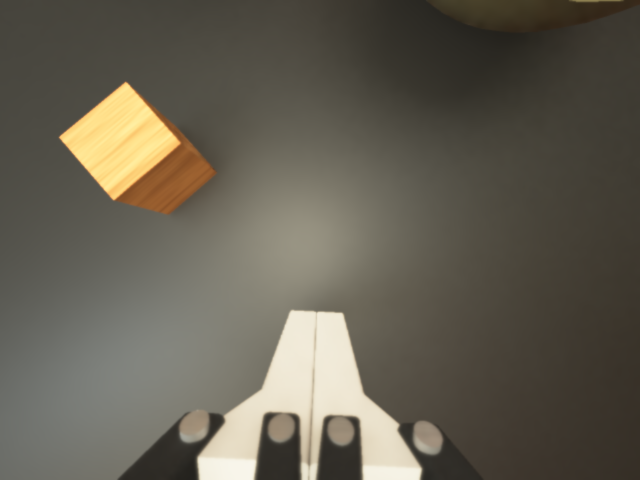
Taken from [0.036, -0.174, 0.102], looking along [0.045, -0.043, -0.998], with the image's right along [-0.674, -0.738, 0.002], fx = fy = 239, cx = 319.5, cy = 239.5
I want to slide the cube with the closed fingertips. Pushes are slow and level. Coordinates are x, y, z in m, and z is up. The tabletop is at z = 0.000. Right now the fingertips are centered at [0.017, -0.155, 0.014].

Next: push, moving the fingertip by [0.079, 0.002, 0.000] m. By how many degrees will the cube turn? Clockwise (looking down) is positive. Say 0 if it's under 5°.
0
